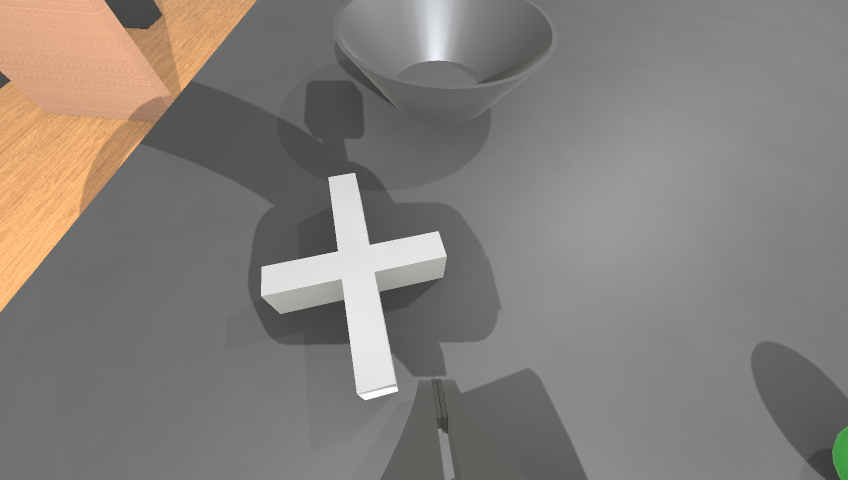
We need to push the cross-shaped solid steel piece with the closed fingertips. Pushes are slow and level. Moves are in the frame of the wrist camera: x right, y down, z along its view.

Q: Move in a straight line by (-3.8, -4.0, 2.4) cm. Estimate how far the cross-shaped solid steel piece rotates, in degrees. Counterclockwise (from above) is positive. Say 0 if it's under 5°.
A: -24

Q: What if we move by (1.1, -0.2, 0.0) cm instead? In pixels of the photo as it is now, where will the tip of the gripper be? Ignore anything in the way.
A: (460, 382)

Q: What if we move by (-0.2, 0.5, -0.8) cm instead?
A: (433, 406)

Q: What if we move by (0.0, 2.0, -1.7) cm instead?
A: (437, 455)
